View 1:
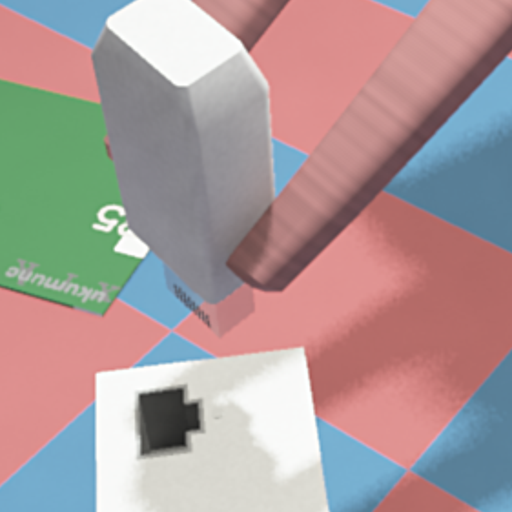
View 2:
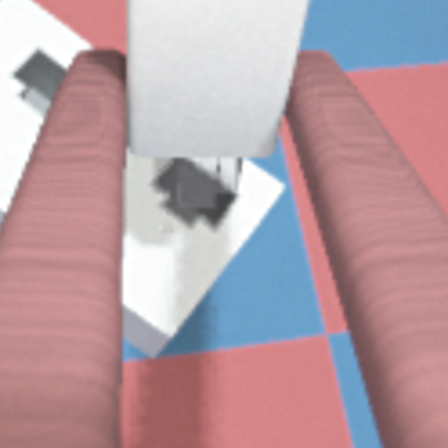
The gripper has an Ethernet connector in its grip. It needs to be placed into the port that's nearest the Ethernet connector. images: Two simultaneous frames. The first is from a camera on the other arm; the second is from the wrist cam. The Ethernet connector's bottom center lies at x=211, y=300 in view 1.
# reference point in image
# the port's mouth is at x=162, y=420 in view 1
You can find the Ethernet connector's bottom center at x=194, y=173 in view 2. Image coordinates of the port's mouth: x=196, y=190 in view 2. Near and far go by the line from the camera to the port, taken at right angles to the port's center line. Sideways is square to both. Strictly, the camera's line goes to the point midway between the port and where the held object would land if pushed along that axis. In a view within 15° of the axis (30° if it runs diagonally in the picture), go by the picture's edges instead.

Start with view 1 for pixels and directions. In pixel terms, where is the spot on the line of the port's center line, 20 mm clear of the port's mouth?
x=146, y=335

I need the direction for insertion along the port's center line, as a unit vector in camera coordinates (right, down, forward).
[0.00, 0.73, 0.68]

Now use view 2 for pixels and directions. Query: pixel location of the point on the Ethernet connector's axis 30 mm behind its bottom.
x=207, y=50

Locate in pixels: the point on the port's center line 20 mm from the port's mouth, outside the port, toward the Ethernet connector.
x=224, y=141

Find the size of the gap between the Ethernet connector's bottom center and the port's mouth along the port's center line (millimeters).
25.9 mm

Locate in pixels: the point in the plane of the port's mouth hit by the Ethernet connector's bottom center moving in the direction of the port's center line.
x=161, y=233

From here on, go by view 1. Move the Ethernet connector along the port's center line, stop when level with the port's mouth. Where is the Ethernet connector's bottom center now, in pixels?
x=226, y=413

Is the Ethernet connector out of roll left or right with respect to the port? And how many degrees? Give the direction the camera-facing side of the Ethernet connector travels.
right, 36 deg

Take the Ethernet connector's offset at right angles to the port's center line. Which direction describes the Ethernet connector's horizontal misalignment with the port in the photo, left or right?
Right

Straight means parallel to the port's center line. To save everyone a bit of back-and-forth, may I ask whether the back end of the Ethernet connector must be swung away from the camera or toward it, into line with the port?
Away

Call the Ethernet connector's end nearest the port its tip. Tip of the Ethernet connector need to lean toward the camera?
Yes
